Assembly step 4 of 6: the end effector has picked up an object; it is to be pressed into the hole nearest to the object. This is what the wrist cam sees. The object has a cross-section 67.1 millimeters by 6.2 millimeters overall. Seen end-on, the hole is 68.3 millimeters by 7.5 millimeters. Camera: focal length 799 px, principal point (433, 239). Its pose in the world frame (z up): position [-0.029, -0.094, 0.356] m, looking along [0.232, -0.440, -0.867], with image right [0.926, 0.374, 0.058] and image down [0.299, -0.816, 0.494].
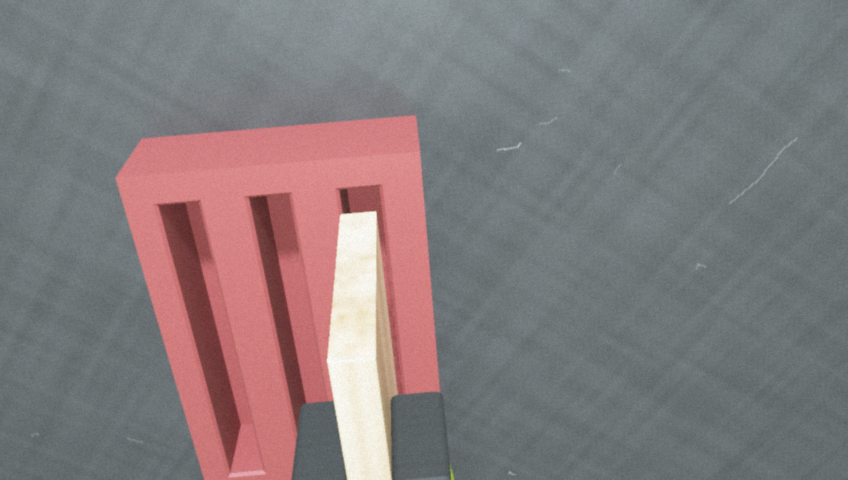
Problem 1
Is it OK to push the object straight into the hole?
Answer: Yes. It's lined up and straight, so guide it straight in.
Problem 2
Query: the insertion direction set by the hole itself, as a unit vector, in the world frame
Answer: [0.00, 0.00, -1.00]
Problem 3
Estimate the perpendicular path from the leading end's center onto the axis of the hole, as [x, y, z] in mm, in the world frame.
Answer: [0.1, -0.2, 0.0]
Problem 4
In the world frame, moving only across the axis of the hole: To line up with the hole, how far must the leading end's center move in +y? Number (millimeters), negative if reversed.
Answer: 0
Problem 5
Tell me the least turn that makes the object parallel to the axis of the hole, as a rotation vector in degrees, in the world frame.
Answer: [0, 0, 0]
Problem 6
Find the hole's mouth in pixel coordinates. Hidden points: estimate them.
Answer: (378, 338)
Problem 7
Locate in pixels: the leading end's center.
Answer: (378, 363)
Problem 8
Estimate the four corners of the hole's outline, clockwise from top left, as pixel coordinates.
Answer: (338, 191), (379, 187), (410, 458), (377, 461)
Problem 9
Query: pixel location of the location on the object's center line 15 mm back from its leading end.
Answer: (378, 416)
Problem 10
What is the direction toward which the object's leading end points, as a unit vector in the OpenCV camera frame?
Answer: [-0.06, -0.50, 0.87]
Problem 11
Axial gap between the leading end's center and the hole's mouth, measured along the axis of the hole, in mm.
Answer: 8 mm
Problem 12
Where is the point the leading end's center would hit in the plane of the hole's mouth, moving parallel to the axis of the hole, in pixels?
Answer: (378, 337)
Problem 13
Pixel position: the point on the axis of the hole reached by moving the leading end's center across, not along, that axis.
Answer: (378, 364)
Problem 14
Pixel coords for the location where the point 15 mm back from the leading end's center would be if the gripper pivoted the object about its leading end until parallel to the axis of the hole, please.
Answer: (377, 416)
